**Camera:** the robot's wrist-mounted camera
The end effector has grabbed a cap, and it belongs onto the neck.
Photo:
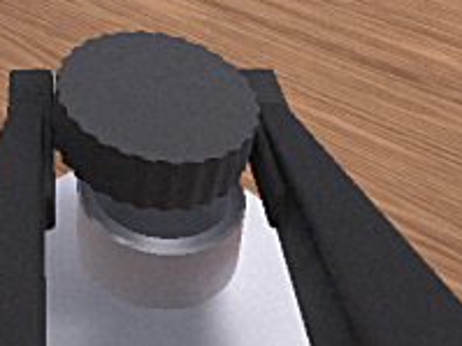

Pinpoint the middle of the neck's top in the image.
(160, 186)
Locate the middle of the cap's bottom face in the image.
(148, 134)
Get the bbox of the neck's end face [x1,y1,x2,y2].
[80, 133, 242, 248]
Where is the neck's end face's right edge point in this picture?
(242, 195)
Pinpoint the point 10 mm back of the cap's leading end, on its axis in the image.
(156, 94)
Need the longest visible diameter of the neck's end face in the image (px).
163 px
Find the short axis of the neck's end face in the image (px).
113 px
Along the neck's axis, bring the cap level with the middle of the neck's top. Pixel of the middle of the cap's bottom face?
(145, 175)
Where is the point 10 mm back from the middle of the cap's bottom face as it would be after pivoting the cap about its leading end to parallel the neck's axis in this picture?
(151, 92)
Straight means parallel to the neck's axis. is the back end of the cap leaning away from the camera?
no
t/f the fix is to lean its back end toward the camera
false
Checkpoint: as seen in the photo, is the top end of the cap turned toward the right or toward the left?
right
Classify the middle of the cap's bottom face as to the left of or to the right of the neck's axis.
Left
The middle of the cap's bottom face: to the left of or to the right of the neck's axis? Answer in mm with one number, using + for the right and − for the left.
-3.2
